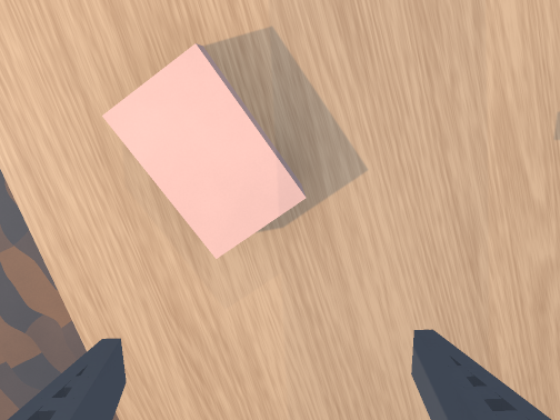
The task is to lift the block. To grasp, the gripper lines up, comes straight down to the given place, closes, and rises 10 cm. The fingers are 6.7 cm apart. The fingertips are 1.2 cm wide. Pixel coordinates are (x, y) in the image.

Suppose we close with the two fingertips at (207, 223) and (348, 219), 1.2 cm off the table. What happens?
A finger hits the block on the way in.
